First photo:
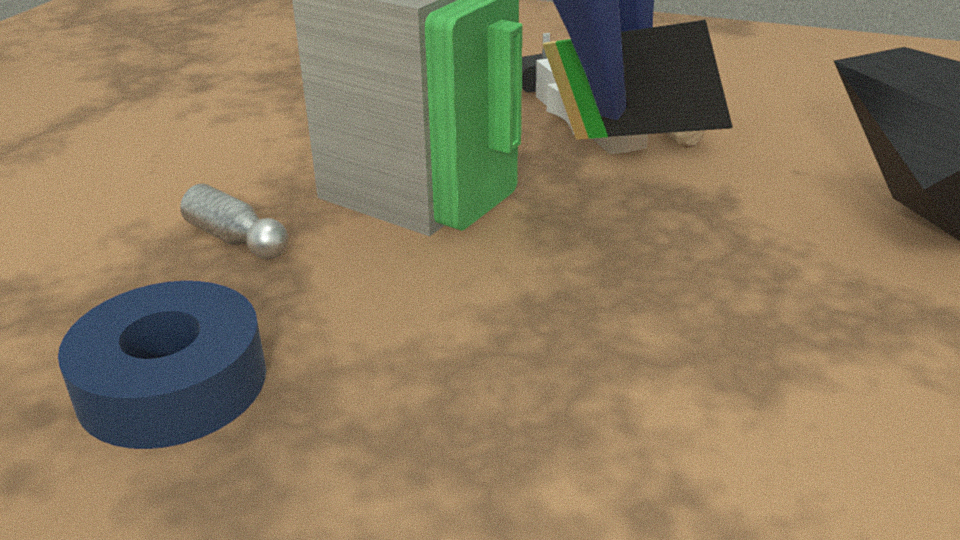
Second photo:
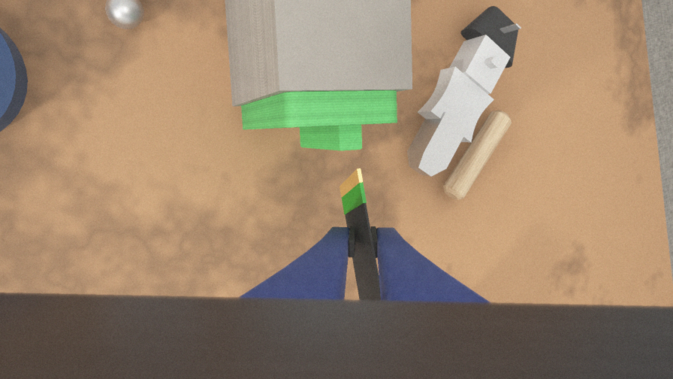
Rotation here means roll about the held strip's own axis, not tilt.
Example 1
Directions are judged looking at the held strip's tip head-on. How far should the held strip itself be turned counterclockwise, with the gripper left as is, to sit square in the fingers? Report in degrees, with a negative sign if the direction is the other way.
-13
